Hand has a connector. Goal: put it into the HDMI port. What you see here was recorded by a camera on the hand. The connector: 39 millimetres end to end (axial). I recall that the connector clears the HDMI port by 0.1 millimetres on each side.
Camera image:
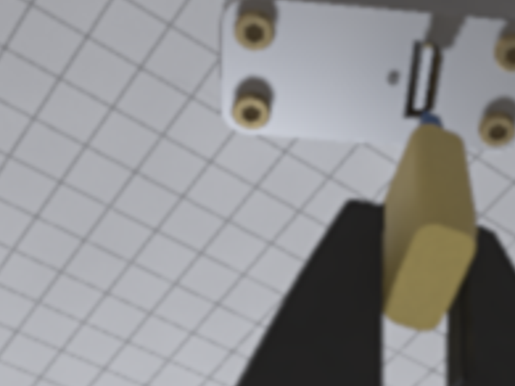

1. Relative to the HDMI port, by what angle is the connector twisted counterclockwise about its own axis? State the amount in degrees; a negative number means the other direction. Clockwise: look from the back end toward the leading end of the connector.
-13.7

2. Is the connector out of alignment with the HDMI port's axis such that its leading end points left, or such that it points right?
right

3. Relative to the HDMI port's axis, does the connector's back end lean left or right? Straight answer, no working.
left

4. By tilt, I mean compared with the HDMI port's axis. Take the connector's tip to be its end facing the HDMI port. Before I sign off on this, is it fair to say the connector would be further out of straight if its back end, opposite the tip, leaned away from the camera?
No

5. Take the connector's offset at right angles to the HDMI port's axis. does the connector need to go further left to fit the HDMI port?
no

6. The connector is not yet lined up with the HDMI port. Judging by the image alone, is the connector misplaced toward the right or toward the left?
Toward the left

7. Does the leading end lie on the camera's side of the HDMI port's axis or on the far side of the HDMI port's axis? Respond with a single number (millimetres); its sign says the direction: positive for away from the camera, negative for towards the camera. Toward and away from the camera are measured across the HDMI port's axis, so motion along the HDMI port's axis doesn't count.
7.1

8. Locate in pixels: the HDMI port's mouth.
(423,81)

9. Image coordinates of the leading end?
(421,152)

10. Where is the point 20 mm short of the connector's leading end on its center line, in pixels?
(424,209)

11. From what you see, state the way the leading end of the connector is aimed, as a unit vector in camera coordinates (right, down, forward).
[-0.02, -0.43, 0.90]

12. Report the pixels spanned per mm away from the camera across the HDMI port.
5.3

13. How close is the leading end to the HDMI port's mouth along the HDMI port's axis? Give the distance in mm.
10.1 mm

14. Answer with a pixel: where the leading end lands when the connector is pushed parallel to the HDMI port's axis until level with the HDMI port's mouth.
(416,119)

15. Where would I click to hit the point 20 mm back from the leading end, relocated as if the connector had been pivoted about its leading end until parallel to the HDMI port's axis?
(432,229)

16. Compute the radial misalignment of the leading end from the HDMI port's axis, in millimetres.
7.4
